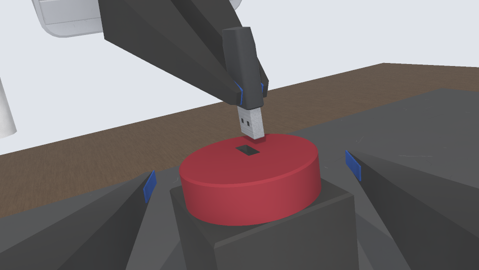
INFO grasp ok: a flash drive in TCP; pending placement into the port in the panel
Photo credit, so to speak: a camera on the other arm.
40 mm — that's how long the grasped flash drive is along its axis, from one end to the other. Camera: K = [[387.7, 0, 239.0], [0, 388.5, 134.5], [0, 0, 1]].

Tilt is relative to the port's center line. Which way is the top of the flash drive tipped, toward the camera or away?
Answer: toward
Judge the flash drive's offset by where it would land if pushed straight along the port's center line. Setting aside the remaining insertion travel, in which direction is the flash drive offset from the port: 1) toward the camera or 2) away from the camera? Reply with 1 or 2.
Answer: 2
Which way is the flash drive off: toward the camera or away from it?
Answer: Away from the camera, 9.0 mm.
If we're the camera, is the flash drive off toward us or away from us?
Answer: away from us
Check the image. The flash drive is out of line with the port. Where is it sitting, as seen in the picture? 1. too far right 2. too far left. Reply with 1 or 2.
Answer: 1
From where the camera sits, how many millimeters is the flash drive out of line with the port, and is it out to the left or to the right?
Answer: 2.9 mm, to the right
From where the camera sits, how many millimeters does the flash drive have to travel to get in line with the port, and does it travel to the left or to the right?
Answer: 2.9 mm, to the left
